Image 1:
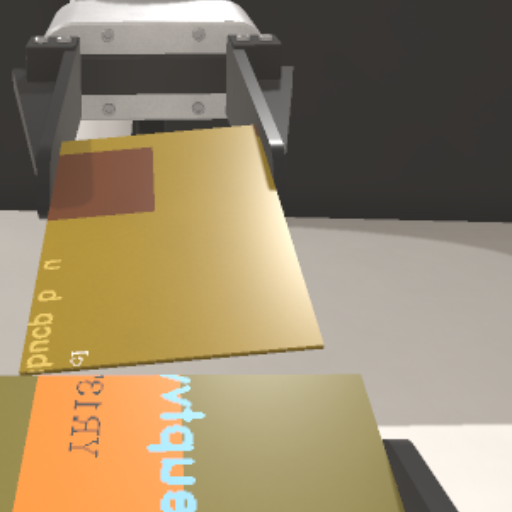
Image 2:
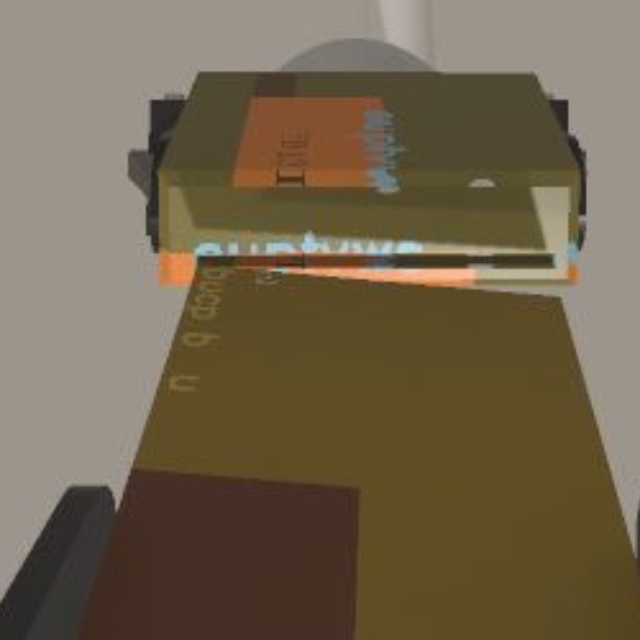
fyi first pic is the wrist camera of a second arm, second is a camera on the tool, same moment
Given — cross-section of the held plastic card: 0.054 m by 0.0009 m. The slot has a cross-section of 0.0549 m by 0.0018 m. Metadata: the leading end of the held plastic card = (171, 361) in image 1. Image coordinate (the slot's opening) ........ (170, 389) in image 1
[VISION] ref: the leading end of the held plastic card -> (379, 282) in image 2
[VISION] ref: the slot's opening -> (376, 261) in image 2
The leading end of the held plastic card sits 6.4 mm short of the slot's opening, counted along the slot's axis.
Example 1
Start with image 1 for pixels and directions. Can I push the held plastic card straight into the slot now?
No. Twist the held plastic card 4.8 degrees counterclockwise, as seen from its tail end. Then guide it straight in.

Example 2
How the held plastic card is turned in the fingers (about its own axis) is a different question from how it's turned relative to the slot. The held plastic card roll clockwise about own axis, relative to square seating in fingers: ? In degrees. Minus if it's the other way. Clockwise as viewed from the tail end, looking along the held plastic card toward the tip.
4.8

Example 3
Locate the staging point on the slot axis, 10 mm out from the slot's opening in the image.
(169, 347)

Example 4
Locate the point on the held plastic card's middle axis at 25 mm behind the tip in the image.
(166, 272)

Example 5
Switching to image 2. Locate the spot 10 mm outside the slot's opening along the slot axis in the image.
(377, 293)

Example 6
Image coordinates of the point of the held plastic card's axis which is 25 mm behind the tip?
(378, 378)

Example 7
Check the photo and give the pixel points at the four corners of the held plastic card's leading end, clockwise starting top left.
(206, 264), (551, 295), (550, 300), (206, 270)

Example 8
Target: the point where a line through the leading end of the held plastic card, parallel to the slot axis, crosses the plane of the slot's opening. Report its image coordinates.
(378, 262)

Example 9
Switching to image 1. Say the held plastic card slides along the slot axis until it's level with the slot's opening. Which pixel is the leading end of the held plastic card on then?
(172, 388)

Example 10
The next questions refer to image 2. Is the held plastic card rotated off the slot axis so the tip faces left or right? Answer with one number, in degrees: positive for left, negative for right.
-1.4
